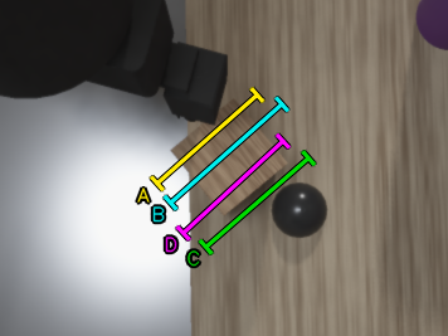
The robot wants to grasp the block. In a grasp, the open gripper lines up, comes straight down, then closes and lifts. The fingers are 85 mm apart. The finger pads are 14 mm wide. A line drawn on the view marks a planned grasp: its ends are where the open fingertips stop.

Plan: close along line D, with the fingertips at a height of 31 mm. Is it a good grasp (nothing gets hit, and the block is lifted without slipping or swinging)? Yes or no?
Yes
